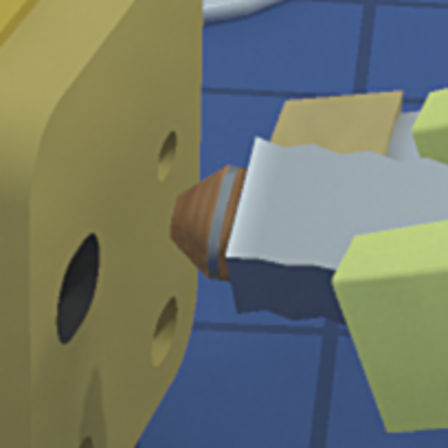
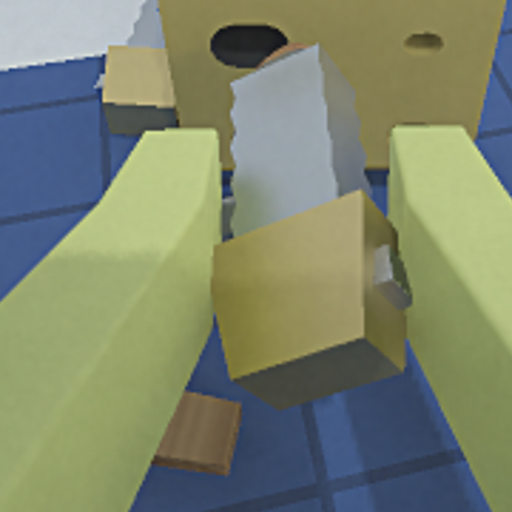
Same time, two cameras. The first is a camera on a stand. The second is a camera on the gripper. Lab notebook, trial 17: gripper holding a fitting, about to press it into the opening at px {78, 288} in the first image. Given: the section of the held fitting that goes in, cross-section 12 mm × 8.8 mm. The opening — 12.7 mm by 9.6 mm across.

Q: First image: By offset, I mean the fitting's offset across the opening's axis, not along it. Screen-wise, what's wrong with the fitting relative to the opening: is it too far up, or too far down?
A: It's too far up on the screen.

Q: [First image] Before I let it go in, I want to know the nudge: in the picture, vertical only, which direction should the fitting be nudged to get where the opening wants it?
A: Down

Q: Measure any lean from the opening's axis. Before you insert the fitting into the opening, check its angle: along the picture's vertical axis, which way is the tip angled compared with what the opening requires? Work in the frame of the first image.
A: Down

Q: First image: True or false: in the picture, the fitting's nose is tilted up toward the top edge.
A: False

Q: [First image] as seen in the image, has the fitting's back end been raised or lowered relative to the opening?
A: it's been raised.

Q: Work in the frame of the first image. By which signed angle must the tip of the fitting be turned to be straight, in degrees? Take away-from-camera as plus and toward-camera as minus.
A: +3°

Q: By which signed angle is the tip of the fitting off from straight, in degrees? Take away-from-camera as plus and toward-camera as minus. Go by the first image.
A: -3°

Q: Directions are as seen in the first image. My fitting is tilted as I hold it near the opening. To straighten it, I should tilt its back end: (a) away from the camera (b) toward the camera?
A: b

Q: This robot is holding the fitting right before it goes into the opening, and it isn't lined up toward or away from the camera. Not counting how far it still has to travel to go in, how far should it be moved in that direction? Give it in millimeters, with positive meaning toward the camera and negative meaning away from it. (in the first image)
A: +2.6 mm

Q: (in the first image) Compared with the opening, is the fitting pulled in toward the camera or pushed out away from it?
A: Pushed out

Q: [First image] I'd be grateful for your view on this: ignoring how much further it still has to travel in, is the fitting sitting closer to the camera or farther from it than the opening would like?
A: farther
